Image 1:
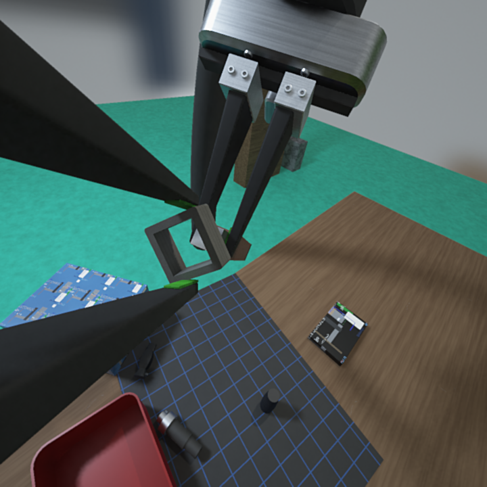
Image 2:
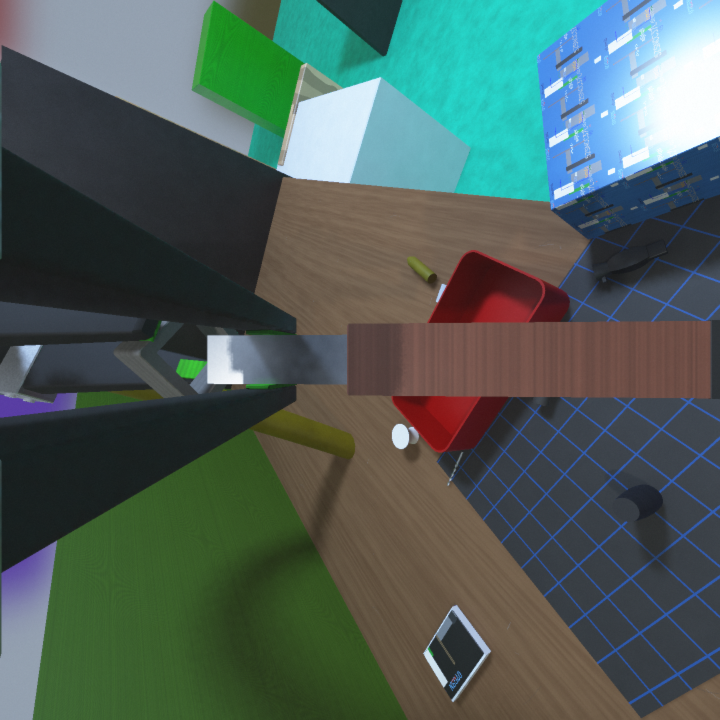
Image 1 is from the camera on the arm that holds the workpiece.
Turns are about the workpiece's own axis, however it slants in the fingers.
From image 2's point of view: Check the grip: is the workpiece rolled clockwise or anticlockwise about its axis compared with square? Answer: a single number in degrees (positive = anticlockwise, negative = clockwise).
-19
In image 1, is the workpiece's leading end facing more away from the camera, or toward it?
away
